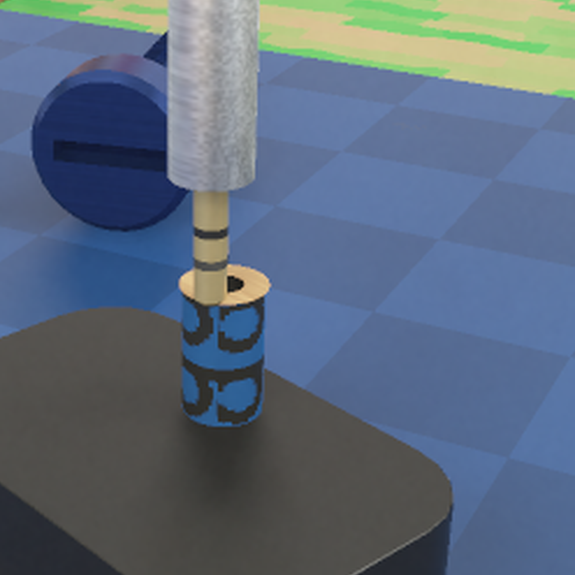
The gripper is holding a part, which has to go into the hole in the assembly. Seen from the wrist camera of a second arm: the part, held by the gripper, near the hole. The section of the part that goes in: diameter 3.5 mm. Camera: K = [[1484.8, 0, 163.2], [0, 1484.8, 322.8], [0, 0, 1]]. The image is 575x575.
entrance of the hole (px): (224, 284)
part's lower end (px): (210, 300)
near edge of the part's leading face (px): (209, 306)
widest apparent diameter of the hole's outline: 40 px
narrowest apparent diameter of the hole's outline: 18 px
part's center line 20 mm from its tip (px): (212, 117)
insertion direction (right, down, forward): [0.00, 0.89, 0.46]
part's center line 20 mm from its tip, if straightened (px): (212, 117)
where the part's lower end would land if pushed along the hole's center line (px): (210, 302)

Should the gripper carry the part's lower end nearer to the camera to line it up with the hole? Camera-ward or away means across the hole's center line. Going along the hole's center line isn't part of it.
no

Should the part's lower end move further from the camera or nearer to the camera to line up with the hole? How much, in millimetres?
further, 4.2 mm

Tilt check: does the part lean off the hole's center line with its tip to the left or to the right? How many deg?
0°
